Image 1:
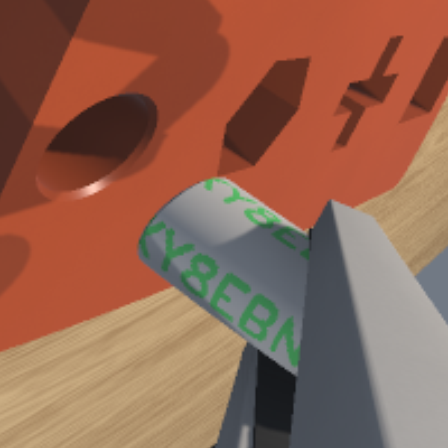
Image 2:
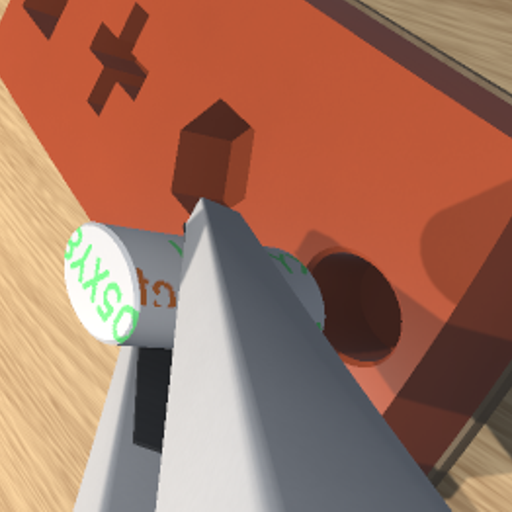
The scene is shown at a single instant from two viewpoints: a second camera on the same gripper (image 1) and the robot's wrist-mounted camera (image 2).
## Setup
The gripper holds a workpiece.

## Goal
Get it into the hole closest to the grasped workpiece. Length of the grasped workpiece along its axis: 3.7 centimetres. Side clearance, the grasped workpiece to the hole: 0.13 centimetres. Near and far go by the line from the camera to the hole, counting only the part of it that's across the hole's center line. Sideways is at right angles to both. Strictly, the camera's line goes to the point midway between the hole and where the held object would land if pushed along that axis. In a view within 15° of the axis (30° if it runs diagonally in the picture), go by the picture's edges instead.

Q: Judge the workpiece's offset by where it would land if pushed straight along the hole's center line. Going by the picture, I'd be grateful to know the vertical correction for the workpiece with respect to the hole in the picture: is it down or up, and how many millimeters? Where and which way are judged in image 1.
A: Up, 1 mm
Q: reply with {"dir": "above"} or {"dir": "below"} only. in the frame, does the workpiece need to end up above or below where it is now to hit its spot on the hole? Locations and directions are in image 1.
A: {"dir": "above"}
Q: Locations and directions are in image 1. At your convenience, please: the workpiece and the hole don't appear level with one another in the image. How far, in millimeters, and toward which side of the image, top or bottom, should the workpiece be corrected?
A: Toward the top, 1 mm
